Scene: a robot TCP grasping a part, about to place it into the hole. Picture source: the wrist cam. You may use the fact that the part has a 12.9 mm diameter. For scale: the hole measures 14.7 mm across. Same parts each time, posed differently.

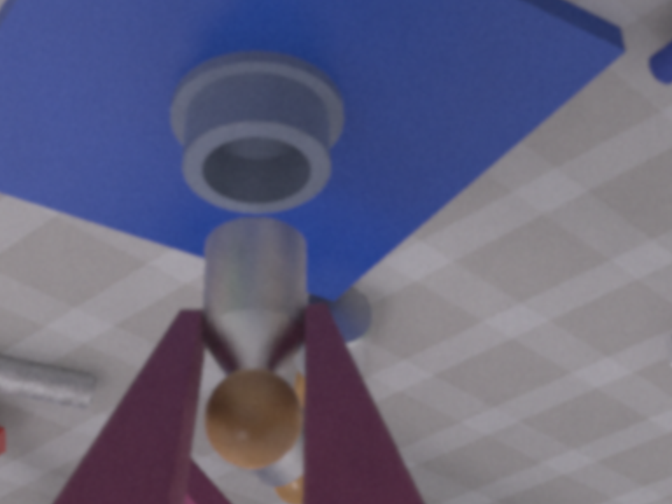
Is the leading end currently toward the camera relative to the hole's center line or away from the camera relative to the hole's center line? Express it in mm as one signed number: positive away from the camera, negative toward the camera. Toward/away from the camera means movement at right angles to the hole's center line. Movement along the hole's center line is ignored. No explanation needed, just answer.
0.0
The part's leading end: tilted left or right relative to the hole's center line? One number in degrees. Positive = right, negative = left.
0
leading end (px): [255, 243]
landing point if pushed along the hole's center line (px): [256, 171]
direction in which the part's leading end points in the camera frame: [-0.05, -0.78, 0.62]

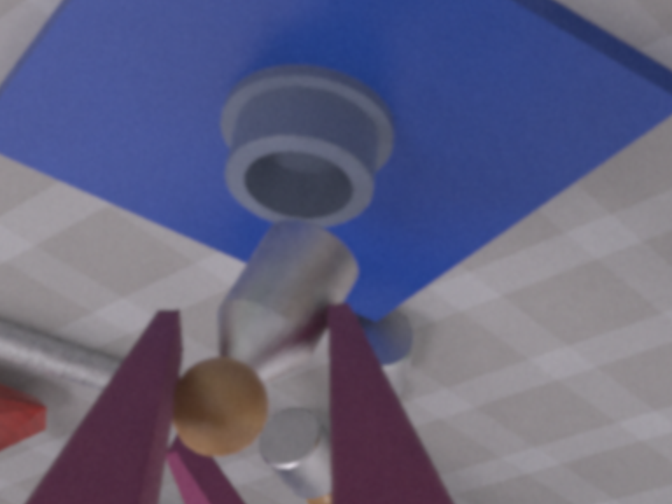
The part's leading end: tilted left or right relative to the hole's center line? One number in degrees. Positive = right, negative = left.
20
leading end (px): [314, 251]
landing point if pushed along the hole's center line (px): [323, 189]
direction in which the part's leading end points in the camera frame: [0.42, -0.69, 0.60]
